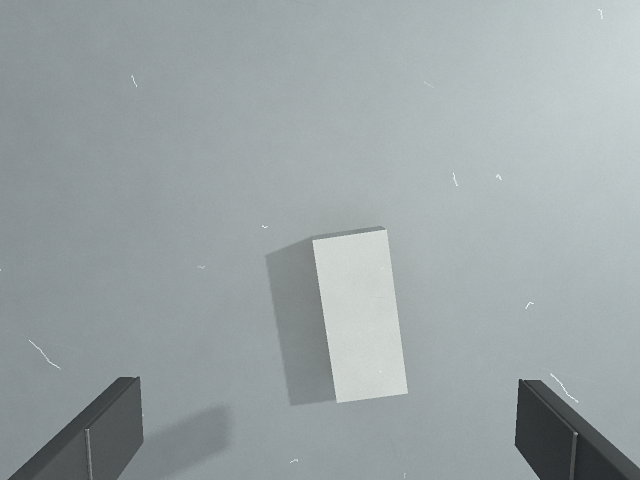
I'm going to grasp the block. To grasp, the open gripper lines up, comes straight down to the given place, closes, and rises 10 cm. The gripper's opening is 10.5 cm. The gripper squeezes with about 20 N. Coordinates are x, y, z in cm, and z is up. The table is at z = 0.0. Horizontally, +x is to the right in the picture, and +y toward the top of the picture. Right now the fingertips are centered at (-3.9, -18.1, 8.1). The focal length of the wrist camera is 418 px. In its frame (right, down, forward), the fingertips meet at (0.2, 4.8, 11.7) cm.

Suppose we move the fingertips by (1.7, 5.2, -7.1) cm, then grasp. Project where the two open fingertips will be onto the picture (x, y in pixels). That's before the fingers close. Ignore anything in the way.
(246, 211) and (488, 211)

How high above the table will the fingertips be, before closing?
0.9 cm

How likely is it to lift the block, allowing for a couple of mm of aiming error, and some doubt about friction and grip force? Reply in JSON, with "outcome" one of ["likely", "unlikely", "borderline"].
{"outcome": "borderline"}
